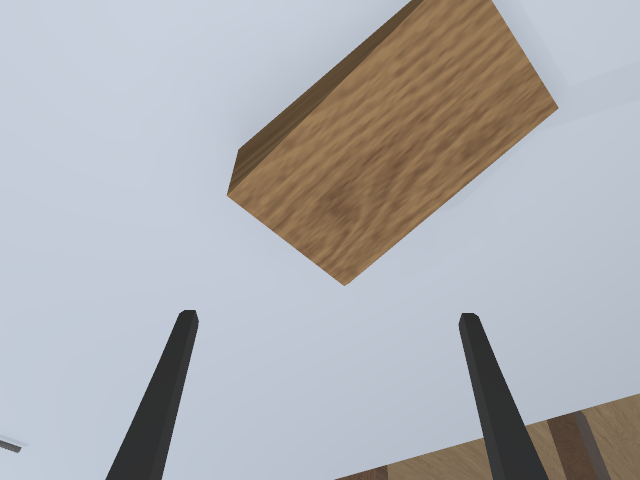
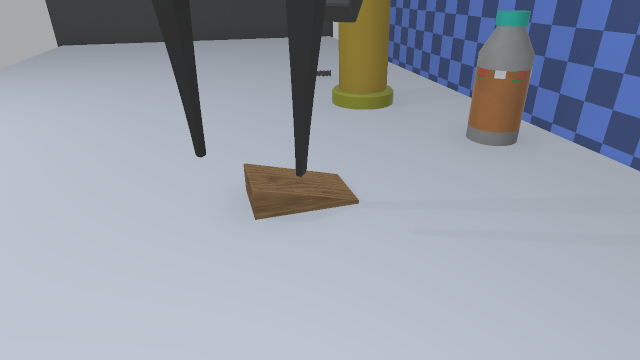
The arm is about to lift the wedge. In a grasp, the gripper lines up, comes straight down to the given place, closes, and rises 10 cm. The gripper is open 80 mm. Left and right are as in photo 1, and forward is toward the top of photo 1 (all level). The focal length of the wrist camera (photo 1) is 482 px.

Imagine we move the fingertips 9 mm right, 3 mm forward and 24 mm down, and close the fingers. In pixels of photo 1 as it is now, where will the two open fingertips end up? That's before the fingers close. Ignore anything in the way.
(236, 253) and (473, 255)

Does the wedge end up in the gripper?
No

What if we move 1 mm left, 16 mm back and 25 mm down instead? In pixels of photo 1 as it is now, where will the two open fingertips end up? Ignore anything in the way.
(215, 289) and (434, 291)

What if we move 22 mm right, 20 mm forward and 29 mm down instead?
(274, 204) and (526, 206)

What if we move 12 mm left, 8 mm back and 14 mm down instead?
(175, 297) and (413, 299)
